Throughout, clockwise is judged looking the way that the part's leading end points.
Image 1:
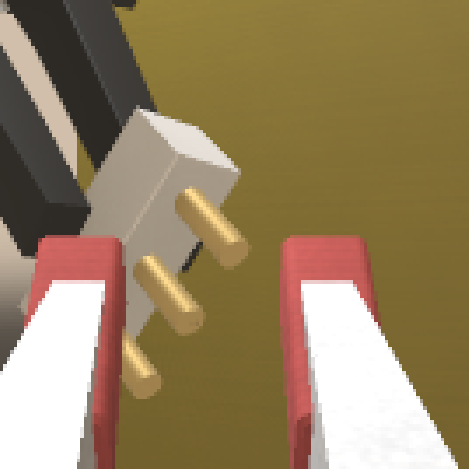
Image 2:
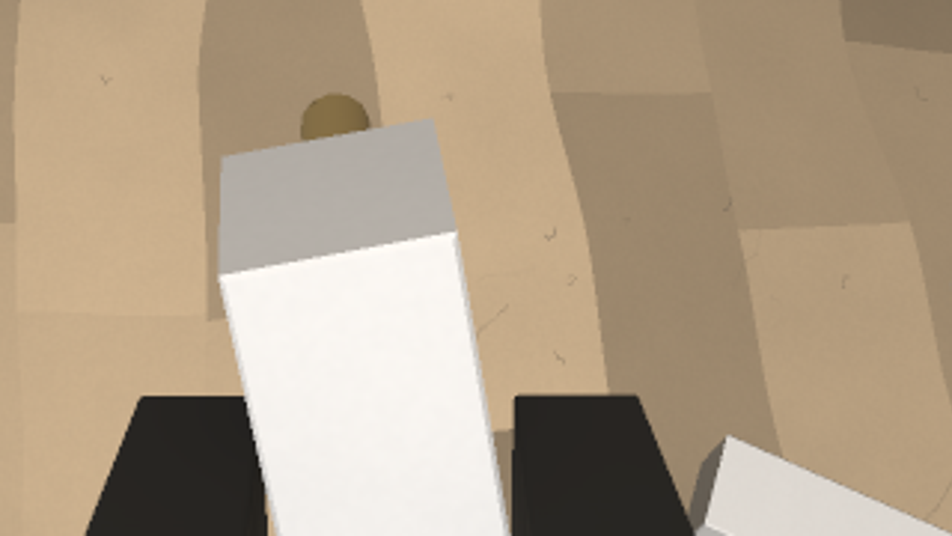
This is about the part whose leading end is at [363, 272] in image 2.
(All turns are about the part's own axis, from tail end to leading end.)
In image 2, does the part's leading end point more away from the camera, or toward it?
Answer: Away
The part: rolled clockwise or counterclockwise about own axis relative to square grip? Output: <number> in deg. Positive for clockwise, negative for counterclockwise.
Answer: -9
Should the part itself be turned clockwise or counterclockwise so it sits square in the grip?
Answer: Clockwise
